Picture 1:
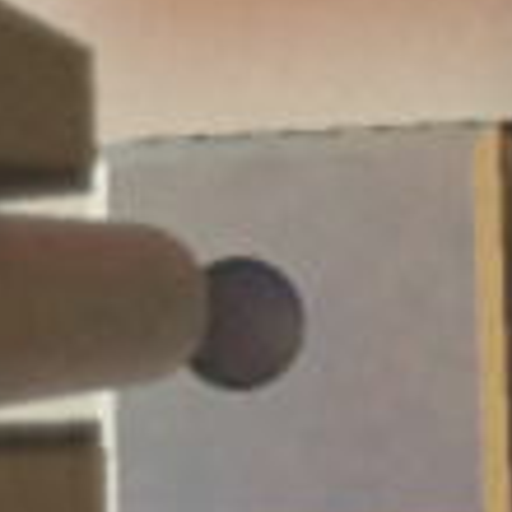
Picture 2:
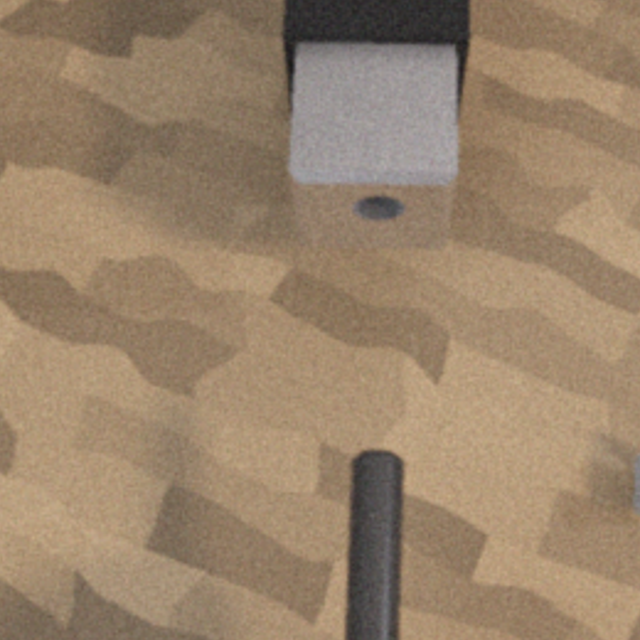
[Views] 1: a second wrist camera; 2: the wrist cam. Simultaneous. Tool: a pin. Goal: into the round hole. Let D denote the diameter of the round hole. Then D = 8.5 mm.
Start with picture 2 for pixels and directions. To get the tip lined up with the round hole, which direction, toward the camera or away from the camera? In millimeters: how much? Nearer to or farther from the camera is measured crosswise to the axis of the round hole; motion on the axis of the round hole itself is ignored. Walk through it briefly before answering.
Tip at (378, 454), round hole at (378, 208)
Gap along the axis ≈ 40.4 mm
Pushed straight in, it lands at (381, 213)
Its miss has a component of 4.9 px away from the camera
Scale that way ≈ 2.89 px/mm
Offset = 4.9 / 2.89 = 1.7 mm
Final answer: Toward, 1.7 mm
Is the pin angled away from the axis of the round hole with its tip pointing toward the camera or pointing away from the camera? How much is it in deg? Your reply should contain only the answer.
Away, 1°
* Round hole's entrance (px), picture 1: (238, 323)
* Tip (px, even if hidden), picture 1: (134, 304)
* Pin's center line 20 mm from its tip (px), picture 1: (30, 307)
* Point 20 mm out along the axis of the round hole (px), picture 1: (178, 319)
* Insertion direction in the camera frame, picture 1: [0.26, 0.00, 0.97]
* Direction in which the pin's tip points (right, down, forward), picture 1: [0.28, -0.02, 0.96]
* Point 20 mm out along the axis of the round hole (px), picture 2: (377, 323)
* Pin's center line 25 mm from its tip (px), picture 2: (372, 621)
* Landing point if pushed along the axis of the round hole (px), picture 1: (265, 316)
